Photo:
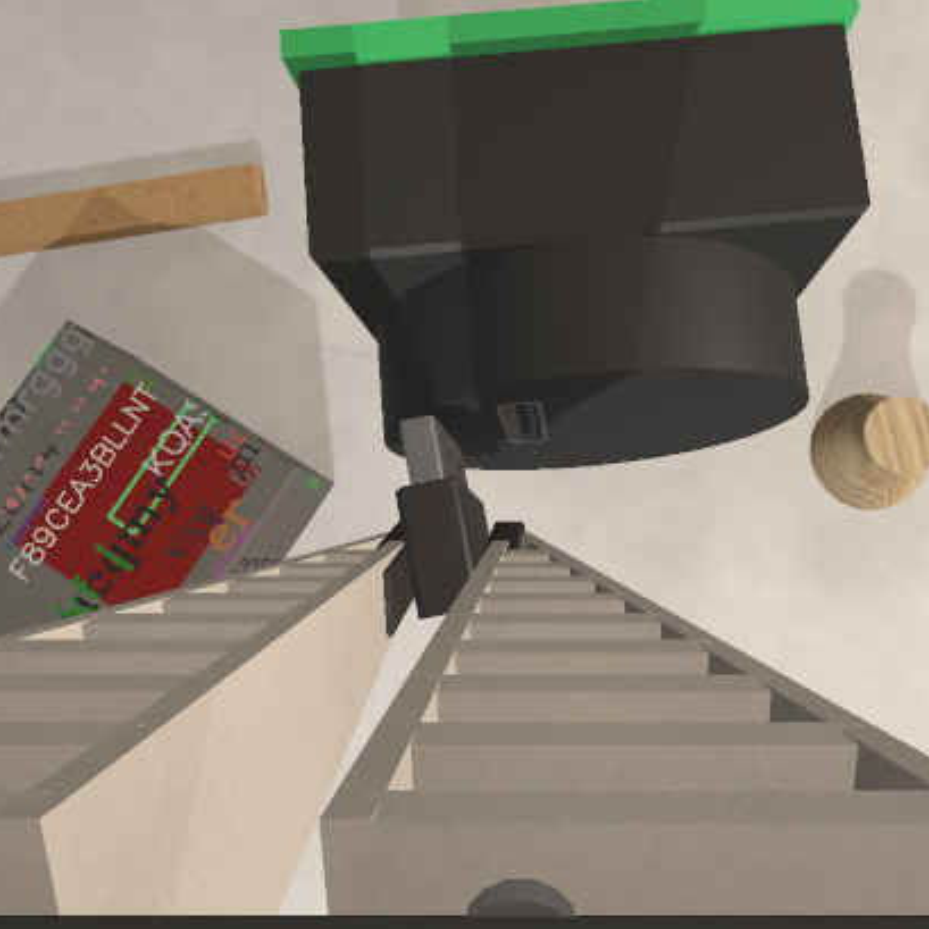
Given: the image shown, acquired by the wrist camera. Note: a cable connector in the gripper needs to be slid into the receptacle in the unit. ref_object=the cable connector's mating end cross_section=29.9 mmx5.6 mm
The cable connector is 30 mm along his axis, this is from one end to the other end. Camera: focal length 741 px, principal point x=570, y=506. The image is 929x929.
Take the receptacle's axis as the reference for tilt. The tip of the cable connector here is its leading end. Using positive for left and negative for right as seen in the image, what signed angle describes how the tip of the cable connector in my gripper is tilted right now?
6°

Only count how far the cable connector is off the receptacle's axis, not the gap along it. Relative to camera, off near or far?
Near

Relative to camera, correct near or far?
Far

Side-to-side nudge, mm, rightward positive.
16.2 mm
